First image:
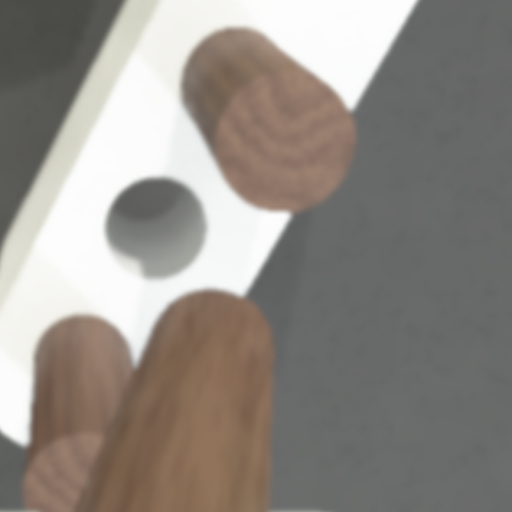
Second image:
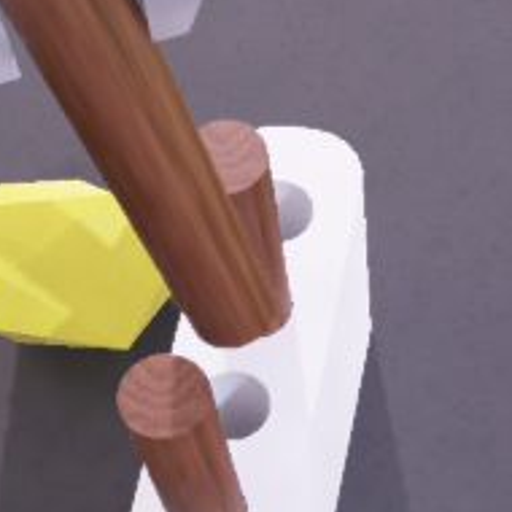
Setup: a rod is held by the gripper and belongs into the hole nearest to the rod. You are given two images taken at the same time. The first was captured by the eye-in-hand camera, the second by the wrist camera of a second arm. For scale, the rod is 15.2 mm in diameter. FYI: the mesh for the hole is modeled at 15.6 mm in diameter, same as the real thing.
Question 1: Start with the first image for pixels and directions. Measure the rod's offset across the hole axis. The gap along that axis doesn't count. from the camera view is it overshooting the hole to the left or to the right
to the right
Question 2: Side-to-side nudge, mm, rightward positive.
-4.3 mm
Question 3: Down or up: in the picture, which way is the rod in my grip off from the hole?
down
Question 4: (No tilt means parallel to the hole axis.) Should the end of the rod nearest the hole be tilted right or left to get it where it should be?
left
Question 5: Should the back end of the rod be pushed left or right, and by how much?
Right, 8°
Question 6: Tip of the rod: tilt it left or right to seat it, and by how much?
Left by 8°
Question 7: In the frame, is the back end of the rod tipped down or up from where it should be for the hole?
up
